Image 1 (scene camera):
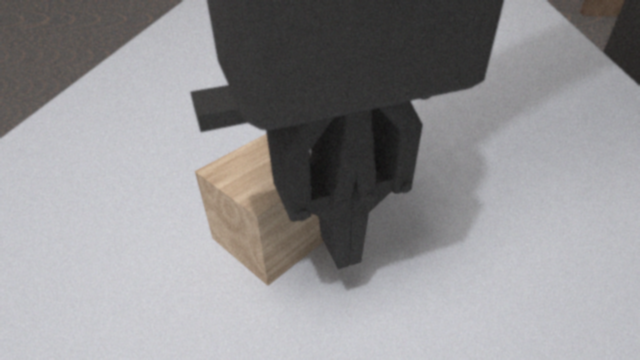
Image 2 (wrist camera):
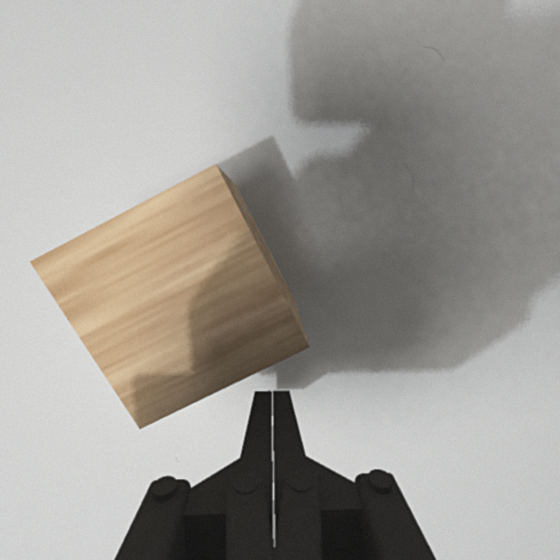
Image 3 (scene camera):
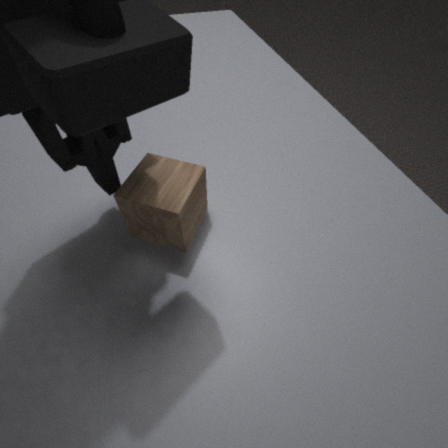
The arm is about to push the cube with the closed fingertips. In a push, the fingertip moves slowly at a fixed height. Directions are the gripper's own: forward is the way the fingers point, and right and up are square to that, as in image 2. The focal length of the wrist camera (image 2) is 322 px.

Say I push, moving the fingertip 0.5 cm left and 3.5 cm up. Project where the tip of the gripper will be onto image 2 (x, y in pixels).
(252, 314)

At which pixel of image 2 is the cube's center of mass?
(197, 286)

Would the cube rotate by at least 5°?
Yes.
